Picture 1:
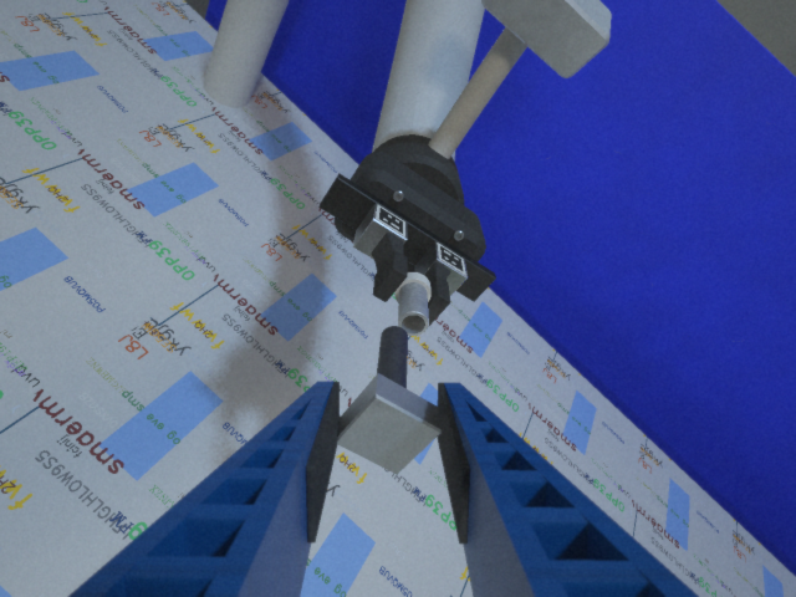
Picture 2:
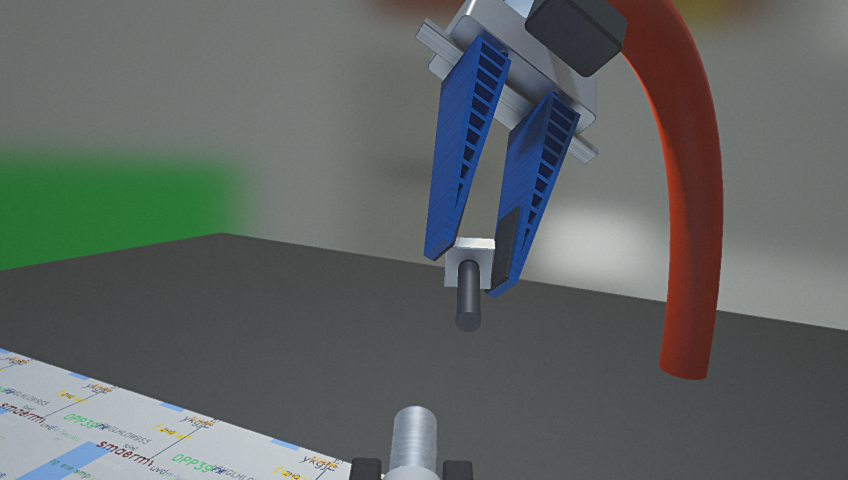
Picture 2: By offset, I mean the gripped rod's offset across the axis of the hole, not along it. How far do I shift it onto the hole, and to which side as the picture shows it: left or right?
15.3 mm to the left

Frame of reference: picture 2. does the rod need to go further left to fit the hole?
yes

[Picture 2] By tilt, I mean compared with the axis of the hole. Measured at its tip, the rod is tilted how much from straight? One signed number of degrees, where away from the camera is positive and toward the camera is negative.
+2.4°

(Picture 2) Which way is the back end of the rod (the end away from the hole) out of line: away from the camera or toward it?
Toward it

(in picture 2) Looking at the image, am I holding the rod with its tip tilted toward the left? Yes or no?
Yes

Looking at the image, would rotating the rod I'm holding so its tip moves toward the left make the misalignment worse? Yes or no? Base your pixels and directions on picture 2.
Yes

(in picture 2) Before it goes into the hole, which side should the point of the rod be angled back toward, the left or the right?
It should be angled back toward the right.

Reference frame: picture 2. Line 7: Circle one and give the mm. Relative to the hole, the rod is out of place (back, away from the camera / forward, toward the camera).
Forward, toward the camera, 10.3 mm

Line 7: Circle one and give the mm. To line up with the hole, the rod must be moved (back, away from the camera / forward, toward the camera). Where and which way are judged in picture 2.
Back, away from the camera, 10.3 mm
